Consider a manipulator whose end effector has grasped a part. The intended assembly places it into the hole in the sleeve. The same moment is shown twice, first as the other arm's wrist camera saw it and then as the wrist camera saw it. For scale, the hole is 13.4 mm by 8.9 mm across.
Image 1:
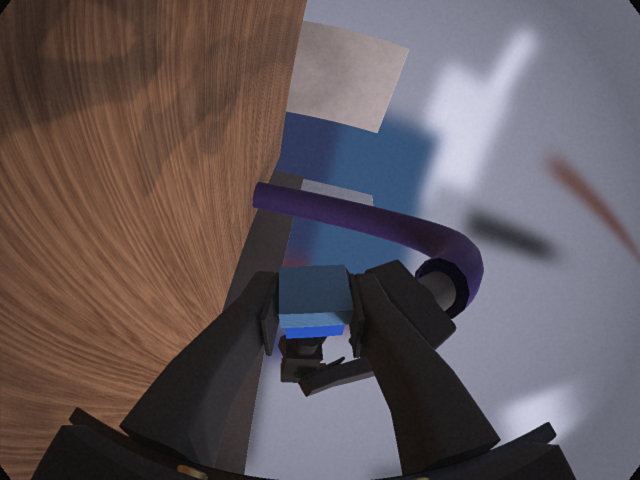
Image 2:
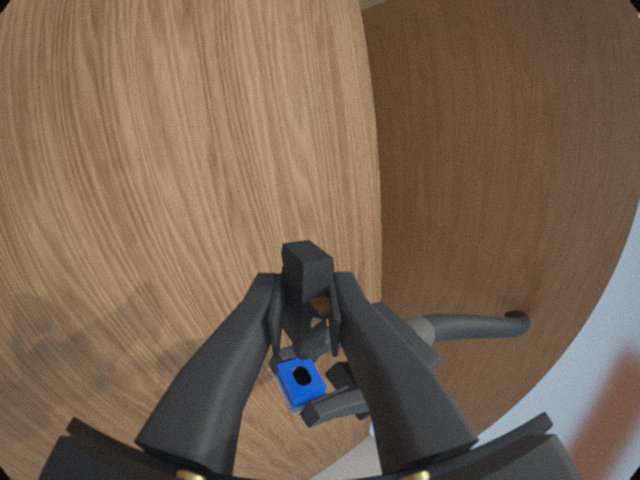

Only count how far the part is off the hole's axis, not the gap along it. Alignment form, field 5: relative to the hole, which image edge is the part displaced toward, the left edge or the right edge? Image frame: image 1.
Left edge
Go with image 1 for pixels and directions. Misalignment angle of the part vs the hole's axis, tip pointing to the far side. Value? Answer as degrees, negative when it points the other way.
4.3
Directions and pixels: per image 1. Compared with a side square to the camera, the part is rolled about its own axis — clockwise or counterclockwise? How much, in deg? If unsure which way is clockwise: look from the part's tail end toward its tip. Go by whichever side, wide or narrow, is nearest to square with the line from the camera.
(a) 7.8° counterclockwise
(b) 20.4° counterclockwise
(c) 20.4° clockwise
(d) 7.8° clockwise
c
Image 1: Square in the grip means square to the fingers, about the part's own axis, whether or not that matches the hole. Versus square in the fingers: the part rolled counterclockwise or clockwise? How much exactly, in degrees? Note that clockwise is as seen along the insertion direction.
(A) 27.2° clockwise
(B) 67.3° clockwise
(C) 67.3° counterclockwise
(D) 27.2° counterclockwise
D
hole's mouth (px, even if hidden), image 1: [312, 317]
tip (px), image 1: [308, 339]
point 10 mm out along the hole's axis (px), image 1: [311, 327]
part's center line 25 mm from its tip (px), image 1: [301, 357]
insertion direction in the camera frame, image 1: [0.06, -0.75, -0.66]
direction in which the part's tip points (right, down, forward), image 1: [0.21, -0.78, -0.59]
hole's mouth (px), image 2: [301, 375]
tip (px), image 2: [302, 352]
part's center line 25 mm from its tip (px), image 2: [303, 316]
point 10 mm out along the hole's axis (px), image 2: [302, 368]
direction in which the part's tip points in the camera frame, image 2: [-0.07, 0.93, 0.36]
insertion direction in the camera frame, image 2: [-0.10, 0.85, 0.51]
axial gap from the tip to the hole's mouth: 25.4 mm
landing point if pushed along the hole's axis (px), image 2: [300, 373]
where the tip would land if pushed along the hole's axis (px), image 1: [308, 317]
